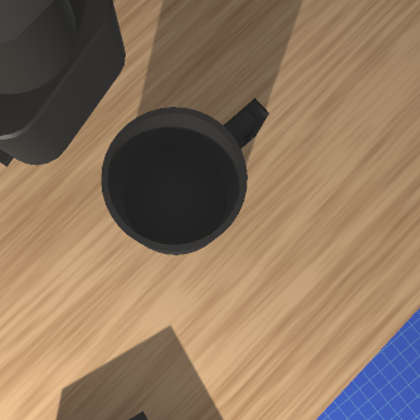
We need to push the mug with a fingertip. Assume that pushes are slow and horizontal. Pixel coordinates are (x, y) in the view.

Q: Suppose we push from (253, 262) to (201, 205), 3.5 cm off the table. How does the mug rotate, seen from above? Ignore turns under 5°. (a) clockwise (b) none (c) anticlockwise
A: b
